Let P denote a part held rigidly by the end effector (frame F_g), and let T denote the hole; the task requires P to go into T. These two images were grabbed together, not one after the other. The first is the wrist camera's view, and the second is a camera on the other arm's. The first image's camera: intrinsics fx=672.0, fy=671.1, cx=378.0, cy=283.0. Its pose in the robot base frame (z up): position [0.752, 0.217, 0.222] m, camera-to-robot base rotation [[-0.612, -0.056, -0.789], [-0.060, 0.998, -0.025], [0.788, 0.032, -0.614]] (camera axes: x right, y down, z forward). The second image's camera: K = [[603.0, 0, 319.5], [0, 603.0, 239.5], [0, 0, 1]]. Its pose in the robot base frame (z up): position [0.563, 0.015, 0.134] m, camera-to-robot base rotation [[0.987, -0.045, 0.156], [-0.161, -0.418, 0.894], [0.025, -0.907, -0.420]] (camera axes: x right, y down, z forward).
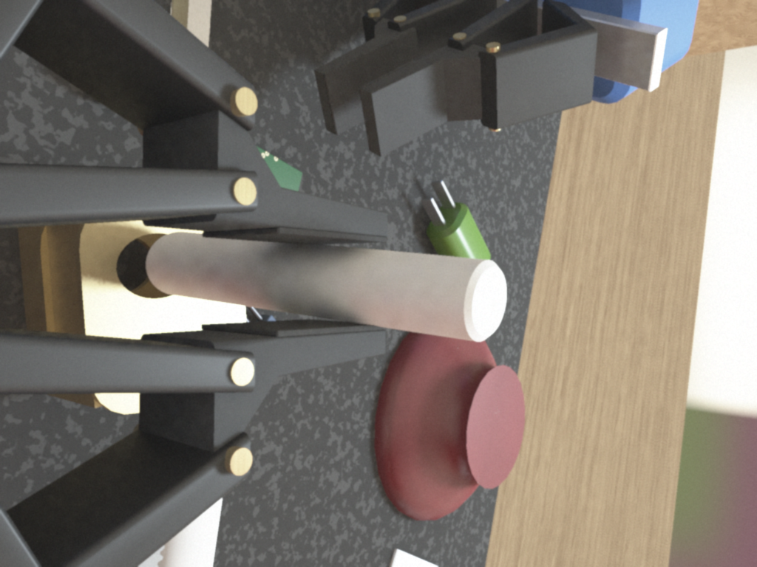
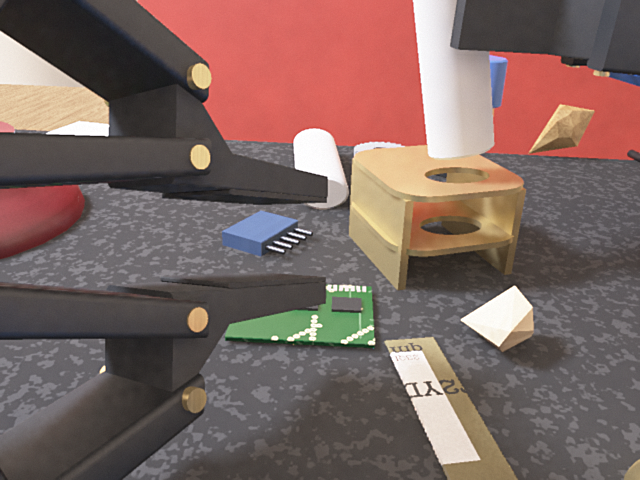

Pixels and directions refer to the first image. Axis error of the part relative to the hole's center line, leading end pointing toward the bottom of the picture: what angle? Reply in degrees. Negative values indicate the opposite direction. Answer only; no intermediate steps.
-4
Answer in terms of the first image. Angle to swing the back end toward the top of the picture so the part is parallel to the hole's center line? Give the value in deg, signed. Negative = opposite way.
+4
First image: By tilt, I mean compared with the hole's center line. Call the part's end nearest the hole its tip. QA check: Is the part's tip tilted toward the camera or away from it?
The tip is tilted 10° toward the camera.
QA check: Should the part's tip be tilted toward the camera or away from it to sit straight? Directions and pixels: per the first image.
The tip should be tilted 10° away from the camera.
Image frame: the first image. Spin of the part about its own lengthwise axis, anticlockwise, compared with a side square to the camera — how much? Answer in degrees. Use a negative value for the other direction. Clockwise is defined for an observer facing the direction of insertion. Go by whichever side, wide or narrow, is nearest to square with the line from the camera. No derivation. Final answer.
+4
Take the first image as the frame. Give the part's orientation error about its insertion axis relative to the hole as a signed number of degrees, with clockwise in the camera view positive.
6°
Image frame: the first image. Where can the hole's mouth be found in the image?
[158, 265]
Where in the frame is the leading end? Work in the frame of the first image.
[177, 263]
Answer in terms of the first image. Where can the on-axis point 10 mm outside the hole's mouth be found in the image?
[181, 266]
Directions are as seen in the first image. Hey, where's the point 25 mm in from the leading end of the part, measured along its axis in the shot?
[254, 272]
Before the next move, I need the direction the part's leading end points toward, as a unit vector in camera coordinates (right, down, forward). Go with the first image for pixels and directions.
[-0.88, -0.11, 0.46]
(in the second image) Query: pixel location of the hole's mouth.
[457, 174]
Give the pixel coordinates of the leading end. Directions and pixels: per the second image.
[461, 152]
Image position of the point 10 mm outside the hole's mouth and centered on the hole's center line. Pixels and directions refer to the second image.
[460, 147]
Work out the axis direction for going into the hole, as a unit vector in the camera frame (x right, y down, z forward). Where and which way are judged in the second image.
[-0.02, 0.91, 0.42]
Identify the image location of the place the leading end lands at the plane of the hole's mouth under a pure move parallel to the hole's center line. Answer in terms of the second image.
[458, 175]
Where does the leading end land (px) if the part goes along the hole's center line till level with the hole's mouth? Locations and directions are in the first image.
[158, 262]
